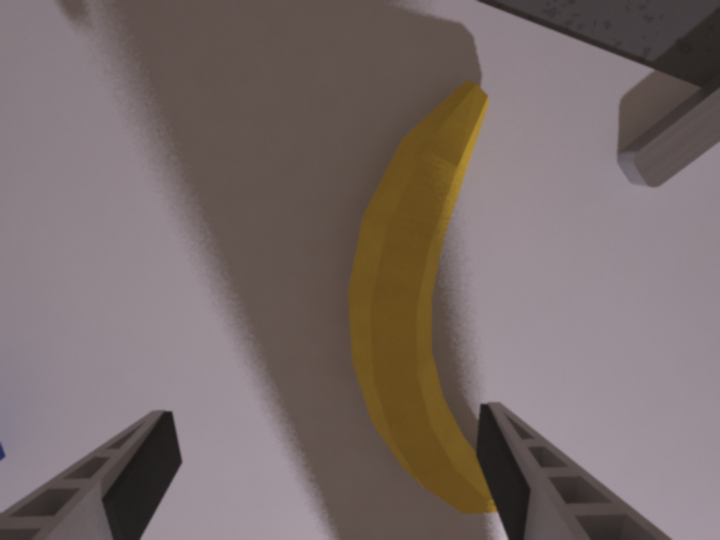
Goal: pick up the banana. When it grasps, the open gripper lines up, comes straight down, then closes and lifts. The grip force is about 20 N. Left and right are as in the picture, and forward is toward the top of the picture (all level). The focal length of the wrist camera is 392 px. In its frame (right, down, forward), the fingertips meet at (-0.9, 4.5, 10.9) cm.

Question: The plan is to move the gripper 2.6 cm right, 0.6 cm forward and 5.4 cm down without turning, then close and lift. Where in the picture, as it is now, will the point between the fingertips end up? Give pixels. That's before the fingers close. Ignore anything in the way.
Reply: (400, 327)

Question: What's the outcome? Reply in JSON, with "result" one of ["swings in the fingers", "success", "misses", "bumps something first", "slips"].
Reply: {"result": "success"}
